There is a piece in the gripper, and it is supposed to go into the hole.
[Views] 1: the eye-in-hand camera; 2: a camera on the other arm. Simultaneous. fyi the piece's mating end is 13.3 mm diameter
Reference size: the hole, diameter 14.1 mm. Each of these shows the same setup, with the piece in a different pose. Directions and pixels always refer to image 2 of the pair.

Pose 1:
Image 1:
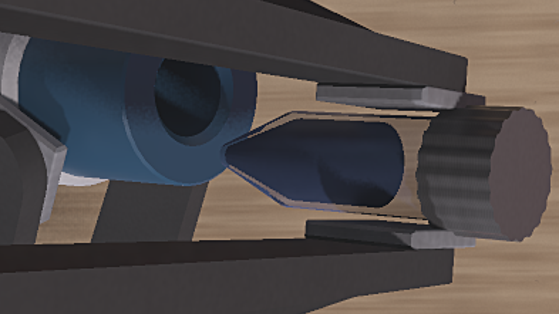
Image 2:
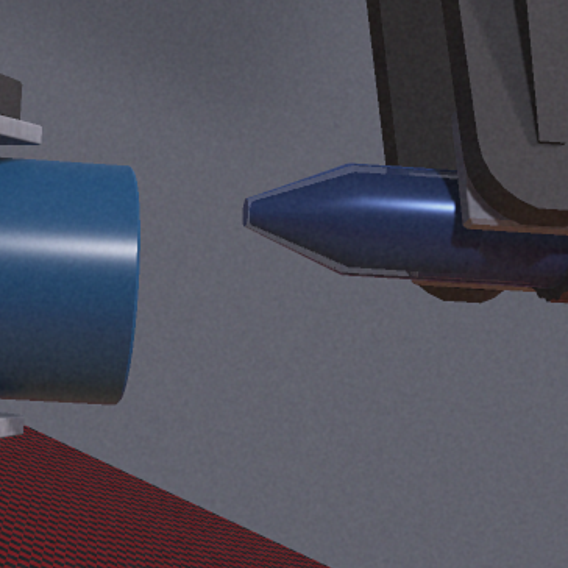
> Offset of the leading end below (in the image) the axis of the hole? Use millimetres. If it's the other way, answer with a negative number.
-10

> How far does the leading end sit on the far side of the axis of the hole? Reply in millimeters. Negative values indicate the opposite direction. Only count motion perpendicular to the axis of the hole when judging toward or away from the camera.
-6

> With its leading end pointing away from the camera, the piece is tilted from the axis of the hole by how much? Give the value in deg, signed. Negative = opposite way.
0

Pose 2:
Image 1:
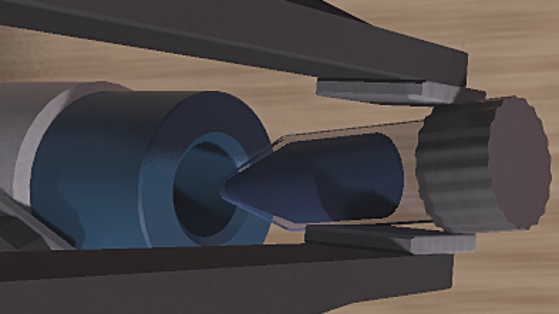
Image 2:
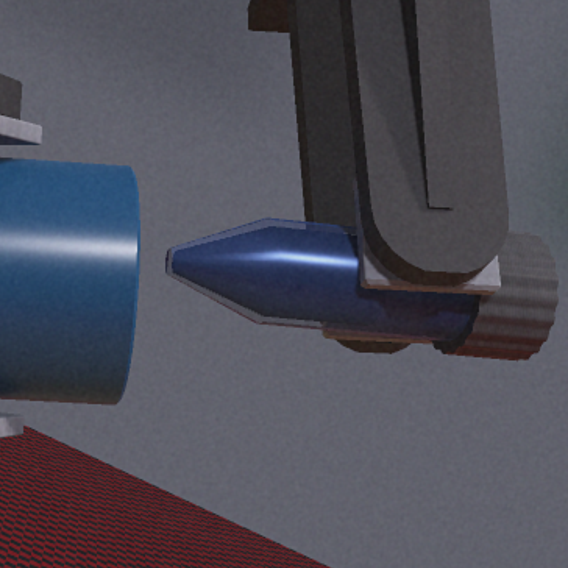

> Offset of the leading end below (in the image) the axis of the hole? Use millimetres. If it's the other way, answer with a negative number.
-3

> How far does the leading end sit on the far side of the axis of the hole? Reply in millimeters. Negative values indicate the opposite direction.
2

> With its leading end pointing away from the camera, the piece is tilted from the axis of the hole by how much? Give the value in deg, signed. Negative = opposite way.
-6

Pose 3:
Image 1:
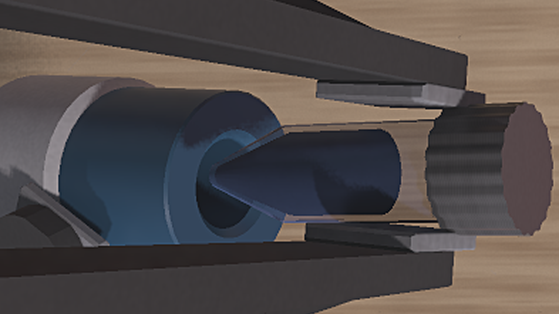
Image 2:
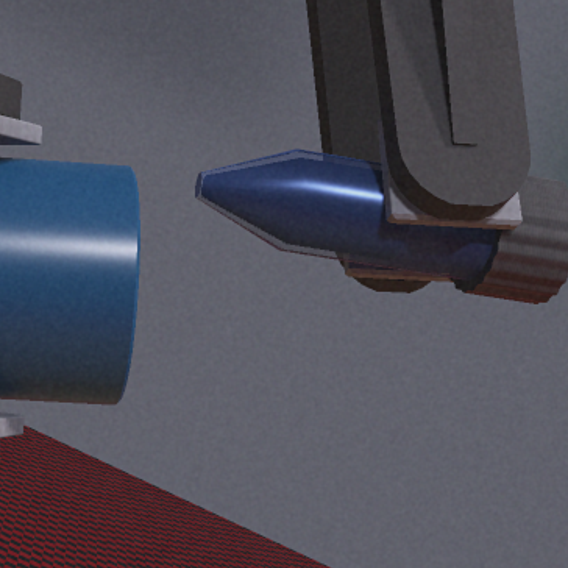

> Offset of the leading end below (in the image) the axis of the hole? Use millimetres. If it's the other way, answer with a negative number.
-13

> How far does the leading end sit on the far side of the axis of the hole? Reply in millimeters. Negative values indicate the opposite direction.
7

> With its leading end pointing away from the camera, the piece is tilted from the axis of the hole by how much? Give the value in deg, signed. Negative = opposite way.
-3

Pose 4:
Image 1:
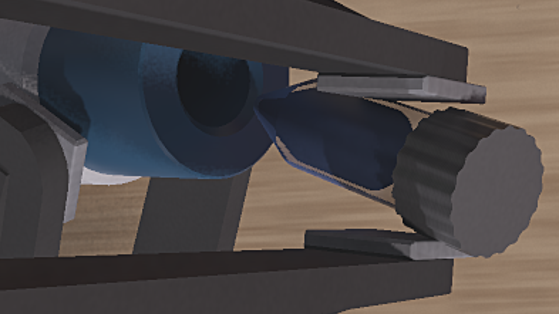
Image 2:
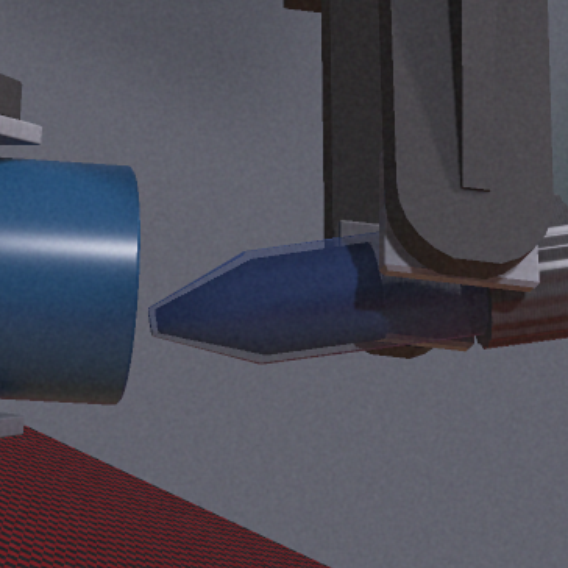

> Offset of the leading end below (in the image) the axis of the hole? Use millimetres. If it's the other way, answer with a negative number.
4

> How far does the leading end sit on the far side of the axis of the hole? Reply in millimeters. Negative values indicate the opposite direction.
-5

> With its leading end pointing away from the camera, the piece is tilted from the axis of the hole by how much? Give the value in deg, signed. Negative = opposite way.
11

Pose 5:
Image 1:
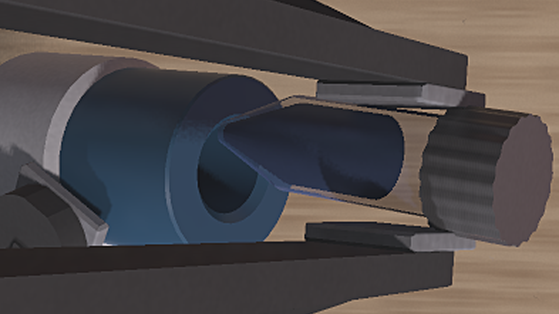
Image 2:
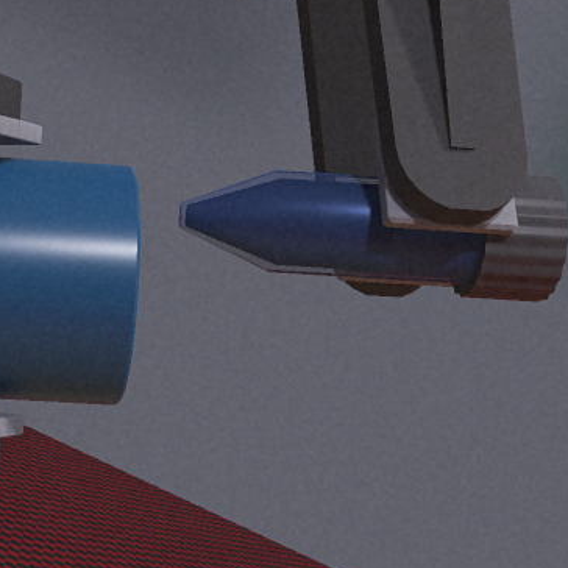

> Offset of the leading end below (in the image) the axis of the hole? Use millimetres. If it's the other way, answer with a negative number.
-9

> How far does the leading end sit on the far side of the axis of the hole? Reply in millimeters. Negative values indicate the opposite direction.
10

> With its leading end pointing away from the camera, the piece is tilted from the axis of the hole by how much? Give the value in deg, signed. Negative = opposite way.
3
